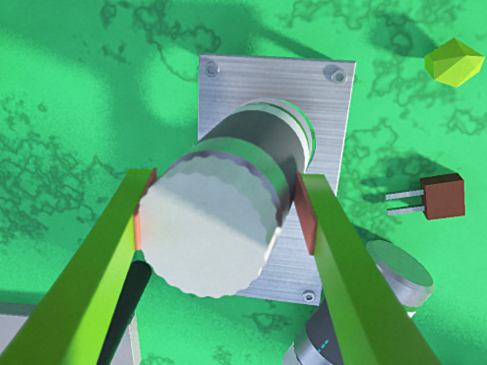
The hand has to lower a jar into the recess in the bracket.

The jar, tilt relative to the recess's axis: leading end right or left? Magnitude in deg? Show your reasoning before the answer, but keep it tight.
Leading end at [266, 142]
50 mm back along its center line: [232, 190]
If it were straight, that would be at [255, 193]
The difference has a component of 22.8 px left
At about 3.48 px/mm, that's 22.8 / 3.48 = 6.6 mm
Its rear end leans asin(6.6 / 50) = 8° that way, so its leading end points right
Answer: Right, 8 degrees
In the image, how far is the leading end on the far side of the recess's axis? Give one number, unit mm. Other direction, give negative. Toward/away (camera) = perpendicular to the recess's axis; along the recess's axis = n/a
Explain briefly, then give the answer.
Leading end at [266, 142], recess at [269, 144]
Gap along the axis ≈ 13.7 mm
Pushed straight in, it lands at [268, 132]
Its miss has a component of 11.5 px closer to the camera
Scale that way ≈ 2.37 px/mm
Offset = 11.5 / 2.37 = 4.9 mm
Answer: -4.9
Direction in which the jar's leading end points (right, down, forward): [0.30, -0.39, 0.87]
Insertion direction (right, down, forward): [0.17, -0.41, 0.90]
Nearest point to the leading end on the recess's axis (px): [266, 154]
